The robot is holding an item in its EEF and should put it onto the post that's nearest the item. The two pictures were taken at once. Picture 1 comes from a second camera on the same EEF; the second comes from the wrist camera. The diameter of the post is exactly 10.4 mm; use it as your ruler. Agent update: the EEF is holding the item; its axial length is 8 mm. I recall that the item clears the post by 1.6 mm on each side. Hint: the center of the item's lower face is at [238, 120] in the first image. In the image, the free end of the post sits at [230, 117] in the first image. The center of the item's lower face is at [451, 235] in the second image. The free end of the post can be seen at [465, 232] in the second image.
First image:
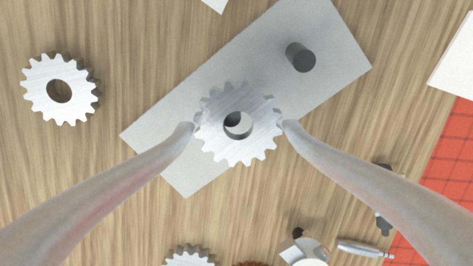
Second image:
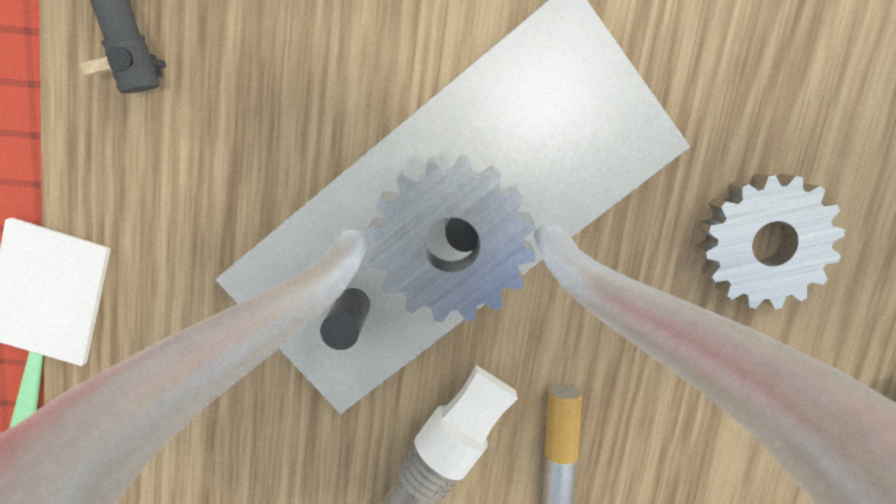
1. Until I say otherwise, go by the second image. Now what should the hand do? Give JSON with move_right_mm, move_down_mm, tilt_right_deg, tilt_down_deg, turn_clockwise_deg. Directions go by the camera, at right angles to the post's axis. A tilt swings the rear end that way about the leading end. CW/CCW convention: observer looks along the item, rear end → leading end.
{"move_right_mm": 3.7, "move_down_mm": 0.1, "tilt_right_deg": 0, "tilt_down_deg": -6, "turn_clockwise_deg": 0}
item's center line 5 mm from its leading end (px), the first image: [238, 123]
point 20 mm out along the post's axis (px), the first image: [229, 134]
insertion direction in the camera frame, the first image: [0.00, -0.41, 0.91]
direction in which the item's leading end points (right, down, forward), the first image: [0.00, -0.31, 0.95]
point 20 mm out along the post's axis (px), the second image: [468, 248]
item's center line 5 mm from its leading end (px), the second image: [451, 240]
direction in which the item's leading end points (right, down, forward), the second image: [0.00, -0.31, 0.95]
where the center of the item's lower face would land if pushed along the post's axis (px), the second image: [451, 231]
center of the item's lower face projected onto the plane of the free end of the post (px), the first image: [238, 117]
